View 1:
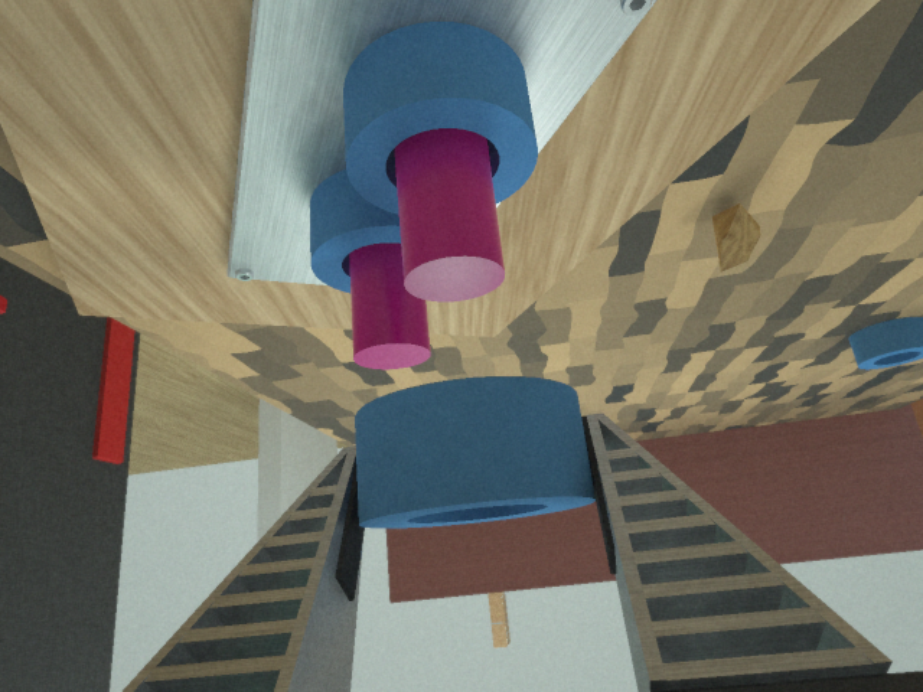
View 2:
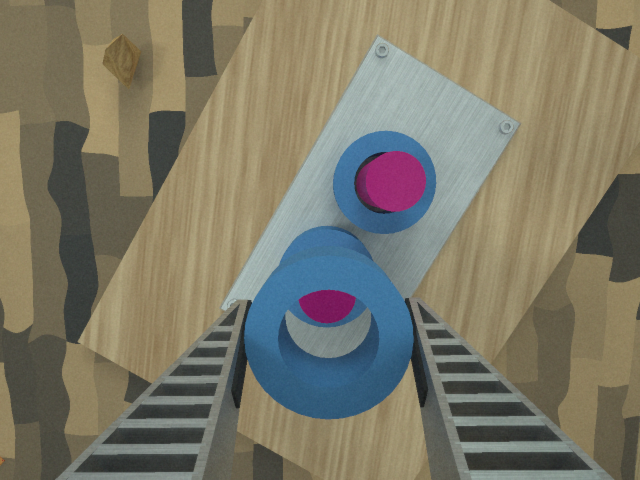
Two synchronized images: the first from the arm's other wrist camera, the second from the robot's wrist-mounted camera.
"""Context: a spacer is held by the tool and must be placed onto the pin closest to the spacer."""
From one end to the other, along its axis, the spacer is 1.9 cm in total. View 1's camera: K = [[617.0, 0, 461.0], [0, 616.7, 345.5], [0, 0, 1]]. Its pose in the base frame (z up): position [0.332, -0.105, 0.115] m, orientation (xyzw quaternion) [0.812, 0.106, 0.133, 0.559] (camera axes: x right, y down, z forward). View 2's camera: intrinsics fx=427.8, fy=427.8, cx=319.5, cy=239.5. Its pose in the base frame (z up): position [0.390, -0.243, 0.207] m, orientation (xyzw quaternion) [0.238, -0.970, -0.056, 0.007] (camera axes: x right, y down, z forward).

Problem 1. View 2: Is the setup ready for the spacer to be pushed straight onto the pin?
Yes. It's lined up and straight, so slide it straight on.
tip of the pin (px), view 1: [454, 280]
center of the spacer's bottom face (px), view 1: [466, 409]
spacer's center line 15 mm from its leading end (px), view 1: [475, 490]
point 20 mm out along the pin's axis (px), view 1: [464, 374]
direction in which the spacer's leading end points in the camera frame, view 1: [-0.10, -0.94, 0.34]
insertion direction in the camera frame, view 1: [-0.10, -0.94, 0.34]
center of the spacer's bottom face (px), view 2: [328, 316]
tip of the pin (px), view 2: [327, 295]
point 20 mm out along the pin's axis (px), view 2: [327, 310]
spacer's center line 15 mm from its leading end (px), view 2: [328, 333]
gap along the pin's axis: 27 mm
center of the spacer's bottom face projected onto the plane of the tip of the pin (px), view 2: [327, 294]
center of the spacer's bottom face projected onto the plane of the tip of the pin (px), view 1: [453, 281]
